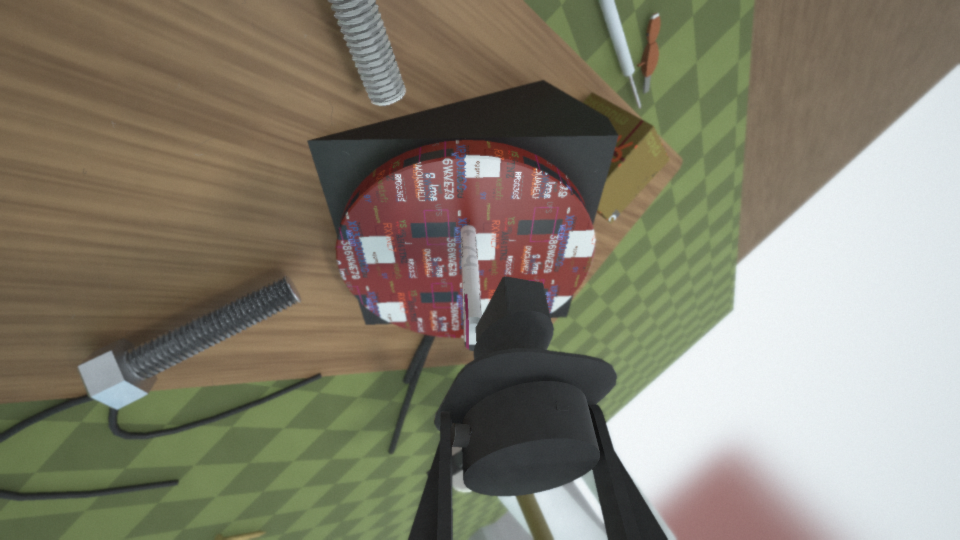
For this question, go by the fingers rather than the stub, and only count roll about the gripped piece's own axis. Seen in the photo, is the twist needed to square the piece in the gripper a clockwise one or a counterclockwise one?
It's a counterclockwise twist.
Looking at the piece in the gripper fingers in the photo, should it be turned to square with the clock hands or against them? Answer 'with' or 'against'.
against
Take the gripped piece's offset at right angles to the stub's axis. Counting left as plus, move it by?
14 mm
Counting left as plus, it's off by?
-14 mm
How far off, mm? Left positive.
-14 mm
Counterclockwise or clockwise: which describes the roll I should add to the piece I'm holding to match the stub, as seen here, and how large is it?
Counterclockwise, 17°.
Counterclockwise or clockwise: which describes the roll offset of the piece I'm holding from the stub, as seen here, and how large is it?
Clockwise, 17°.
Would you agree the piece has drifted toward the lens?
Yes
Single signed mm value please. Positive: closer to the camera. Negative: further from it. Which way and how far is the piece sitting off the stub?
22
